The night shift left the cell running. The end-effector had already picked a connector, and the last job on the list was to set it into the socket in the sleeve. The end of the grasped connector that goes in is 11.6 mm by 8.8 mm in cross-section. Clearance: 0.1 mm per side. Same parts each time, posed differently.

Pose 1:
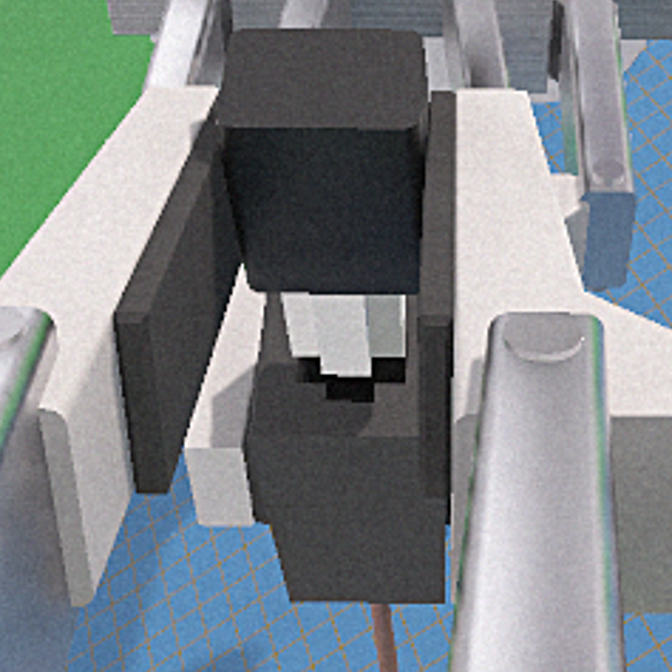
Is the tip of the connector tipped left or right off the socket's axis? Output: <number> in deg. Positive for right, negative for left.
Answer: 0
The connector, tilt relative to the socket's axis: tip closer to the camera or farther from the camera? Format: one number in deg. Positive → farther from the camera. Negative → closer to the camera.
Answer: 0
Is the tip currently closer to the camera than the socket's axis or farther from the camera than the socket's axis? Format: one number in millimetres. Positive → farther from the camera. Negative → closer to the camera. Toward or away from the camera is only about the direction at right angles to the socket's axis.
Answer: 0
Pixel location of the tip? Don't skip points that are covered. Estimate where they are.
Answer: [349, 331]

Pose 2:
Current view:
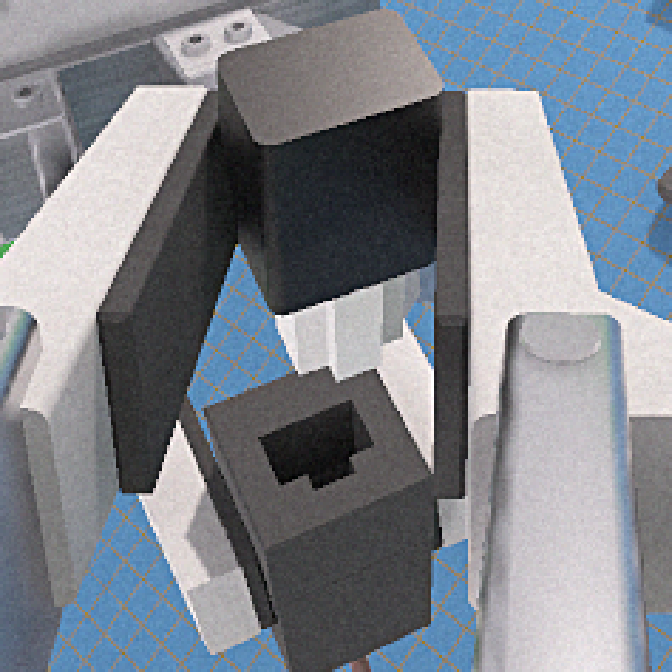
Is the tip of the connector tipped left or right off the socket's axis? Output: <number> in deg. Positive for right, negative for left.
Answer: -2
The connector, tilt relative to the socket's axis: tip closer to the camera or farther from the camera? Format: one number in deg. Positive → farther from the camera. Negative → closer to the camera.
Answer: 0
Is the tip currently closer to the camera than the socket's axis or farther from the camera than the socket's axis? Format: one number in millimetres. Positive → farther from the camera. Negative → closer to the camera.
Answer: 2
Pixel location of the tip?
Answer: [339, 333]

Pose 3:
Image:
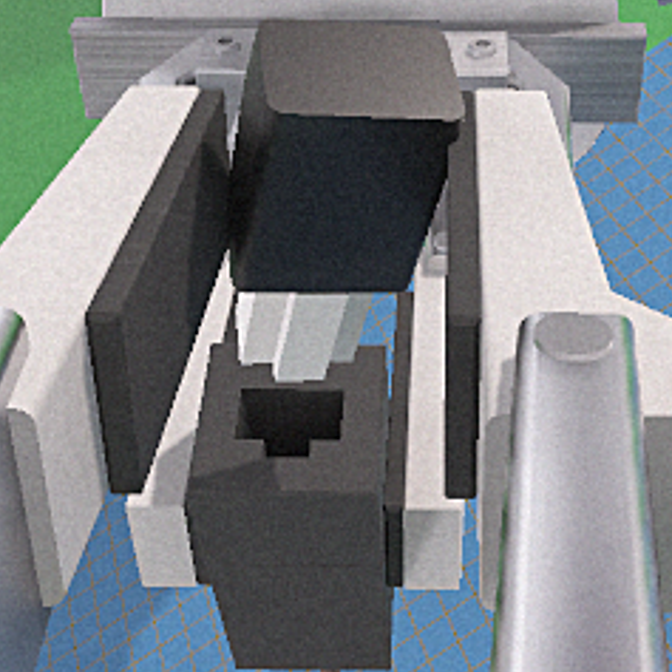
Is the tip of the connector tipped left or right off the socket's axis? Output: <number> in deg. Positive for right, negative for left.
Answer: -13
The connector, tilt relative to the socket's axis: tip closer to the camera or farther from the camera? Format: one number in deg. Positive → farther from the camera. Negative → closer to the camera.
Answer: 4
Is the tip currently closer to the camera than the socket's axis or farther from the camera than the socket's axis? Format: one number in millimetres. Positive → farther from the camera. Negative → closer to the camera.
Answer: 0
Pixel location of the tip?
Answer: [293, 337]
